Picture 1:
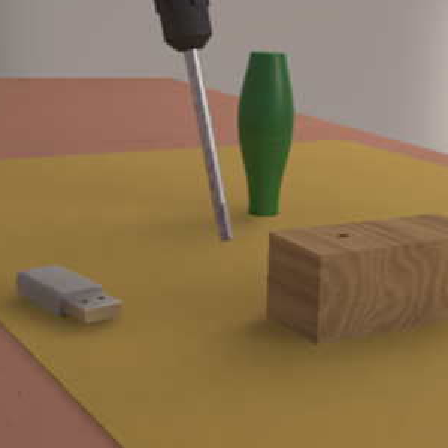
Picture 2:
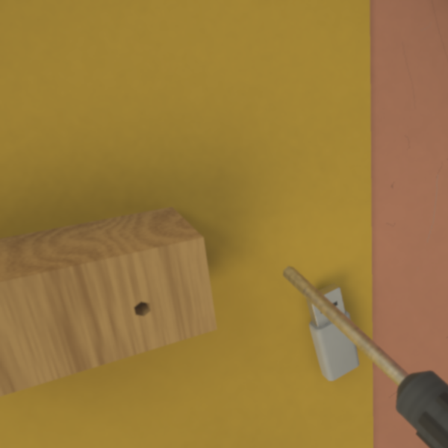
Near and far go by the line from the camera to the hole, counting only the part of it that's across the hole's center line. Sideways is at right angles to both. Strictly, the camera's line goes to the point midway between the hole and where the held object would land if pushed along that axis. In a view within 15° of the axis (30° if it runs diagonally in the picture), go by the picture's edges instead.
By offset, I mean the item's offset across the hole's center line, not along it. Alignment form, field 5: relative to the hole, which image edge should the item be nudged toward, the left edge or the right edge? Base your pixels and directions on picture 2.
Left edge
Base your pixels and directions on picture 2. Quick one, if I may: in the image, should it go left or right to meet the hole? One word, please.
left
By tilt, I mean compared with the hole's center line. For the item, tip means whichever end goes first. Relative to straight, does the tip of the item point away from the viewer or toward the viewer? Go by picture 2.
toward
